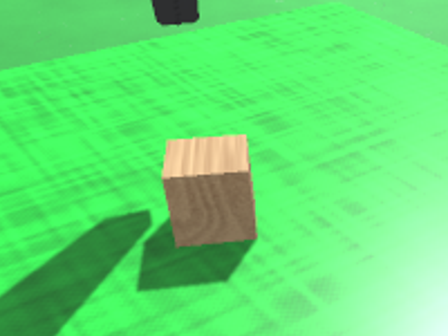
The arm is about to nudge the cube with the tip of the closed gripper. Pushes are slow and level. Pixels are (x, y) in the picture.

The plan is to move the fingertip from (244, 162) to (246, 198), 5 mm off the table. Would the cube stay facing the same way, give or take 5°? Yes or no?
No

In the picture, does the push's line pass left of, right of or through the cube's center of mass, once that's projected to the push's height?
Right of it
